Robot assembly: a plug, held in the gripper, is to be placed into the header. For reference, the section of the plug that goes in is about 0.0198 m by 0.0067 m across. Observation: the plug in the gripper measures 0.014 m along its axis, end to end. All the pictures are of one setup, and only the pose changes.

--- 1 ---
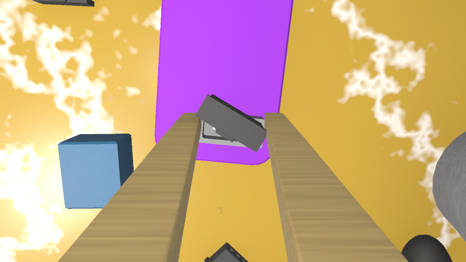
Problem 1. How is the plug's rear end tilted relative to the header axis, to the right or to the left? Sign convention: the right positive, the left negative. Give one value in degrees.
0

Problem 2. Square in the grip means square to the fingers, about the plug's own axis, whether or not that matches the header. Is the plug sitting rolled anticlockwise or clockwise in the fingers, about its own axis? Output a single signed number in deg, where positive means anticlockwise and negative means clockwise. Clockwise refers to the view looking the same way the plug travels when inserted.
-31

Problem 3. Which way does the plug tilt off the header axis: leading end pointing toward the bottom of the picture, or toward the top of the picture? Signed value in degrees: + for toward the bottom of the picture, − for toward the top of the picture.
0

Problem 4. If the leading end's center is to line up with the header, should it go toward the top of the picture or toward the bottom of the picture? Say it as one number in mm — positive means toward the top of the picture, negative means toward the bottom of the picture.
-5.9
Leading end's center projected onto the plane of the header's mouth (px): (232, 114)
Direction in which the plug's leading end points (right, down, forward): [0.00, -0.19, 0.98]

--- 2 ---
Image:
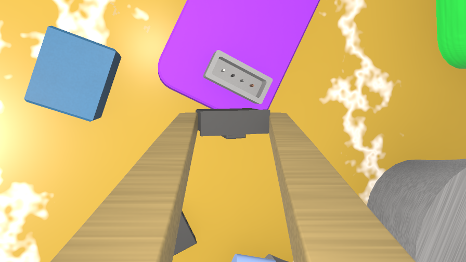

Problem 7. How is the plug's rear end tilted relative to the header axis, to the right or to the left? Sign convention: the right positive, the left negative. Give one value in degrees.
+3

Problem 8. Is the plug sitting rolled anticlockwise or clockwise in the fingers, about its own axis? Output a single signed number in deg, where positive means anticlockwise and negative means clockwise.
0

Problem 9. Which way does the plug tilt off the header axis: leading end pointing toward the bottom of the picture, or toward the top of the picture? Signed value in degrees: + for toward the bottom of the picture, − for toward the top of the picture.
-1

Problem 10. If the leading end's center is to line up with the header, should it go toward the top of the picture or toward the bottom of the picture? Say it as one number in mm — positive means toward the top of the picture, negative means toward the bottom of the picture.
+14.3
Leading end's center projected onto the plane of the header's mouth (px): (219, 116)
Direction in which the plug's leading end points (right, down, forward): [-0.27, -0.13, 0.95]

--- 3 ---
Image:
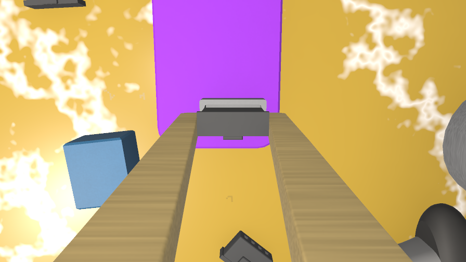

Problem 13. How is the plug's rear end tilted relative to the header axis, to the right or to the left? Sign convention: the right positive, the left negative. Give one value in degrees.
0

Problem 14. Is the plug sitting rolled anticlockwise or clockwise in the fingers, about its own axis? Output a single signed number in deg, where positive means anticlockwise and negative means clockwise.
0

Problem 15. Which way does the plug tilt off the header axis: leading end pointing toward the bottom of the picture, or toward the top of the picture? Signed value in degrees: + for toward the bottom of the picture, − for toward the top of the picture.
0

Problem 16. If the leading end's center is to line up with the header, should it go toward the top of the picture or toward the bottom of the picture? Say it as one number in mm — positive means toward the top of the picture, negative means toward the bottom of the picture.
0.0
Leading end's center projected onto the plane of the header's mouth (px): (233, 114)
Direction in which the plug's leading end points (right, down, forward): [0.00, -0.19, 0.98]

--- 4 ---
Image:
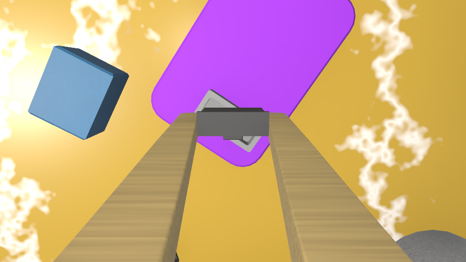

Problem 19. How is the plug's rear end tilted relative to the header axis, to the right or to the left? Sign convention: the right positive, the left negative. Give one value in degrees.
+1

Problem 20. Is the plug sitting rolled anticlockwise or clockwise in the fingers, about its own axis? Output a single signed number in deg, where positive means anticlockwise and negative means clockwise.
0

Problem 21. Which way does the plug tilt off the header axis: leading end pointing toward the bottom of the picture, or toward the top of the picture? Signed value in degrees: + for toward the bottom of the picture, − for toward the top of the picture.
0

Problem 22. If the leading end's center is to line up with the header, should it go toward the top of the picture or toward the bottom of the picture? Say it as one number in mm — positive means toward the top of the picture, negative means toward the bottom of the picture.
-1.8
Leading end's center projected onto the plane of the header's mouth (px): (233, 116)
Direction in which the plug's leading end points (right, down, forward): [0.00, -0.19, 0.98]

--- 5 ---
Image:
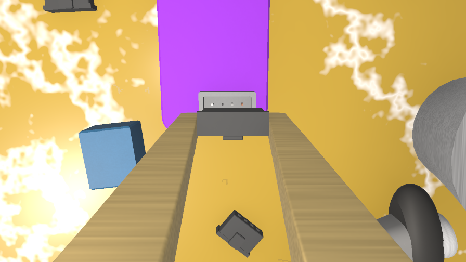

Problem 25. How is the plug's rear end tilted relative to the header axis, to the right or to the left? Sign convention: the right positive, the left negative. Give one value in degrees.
-1

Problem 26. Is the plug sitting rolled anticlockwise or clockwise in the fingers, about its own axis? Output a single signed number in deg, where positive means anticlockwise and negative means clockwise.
0

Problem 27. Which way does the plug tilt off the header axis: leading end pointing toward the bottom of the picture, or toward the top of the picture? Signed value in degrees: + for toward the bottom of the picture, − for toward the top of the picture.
0

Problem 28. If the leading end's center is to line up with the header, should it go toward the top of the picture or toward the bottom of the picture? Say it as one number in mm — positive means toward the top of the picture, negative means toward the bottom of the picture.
+1.4
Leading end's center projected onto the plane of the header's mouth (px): (232, 108)
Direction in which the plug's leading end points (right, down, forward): [0.00, -0.19, 0.98]

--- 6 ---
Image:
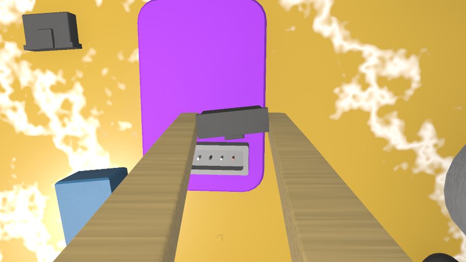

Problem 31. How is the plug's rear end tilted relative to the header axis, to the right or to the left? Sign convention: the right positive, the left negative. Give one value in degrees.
+6

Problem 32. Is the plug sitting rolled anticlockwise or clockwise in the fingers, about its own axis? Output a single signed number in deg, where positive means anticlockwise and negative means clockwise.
+6

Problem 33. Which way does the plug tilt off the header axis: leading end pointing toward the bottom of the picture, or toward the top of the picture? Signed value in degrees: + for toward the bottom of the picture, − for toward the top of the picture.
0

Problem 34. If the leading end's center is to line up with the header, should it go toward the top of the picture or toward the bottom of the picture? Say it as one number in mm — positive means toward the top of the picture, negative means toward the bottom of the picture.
-15.6
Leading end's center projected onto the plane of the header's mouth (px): (232, 116)
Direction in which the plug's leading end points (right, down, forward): [-0.02, -0.16, 0.99]
